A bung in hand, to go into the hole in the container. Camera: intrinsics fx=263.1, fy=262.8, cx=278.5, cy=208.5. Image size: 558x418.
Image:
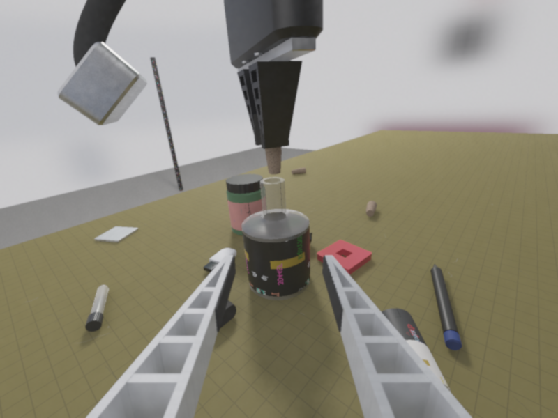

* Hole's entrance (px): (272, 180)
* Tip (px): (274, 172)
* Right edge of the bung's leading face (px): (280, 172)
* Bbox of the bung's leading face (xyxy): [268, 171, 280, 174]
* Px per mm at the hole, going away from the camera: 0.3
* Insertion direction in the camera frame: [0.06, 0.92, 0.38]
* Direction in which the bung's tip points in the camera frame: [0.05, 0.91, 0.41]
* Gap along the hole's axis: 6.0 mm
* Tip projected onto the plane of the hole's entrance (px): (275, 179)
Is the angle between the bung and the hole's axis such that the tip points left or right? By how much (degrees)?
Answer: Left, 1°
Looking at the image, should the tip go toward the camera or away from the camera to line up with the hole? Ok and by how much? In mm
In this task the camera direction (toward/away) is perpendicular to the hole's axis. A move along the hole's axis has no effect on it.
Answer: Unclear from this view: probably between 3.0 mm toward and 10.0 mm away. I'd look again from closer, or from another side.
